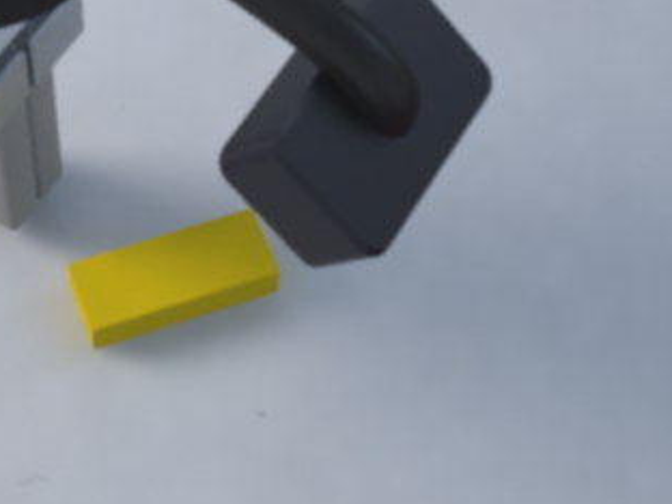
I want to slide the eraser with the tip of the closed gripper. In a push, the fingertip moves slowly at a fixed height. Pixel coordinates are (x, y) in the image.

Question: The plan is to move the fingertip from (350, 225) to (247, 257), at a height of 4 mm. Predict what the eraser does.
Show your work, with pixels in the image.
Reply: In the image, it goes mostly left.
The center of mass is at (173, 278).
The push's line passes through the center of mass.
Pushing left, through the center of mass, slides it with almost no turn.
Answer: It slides along with almost no turn.
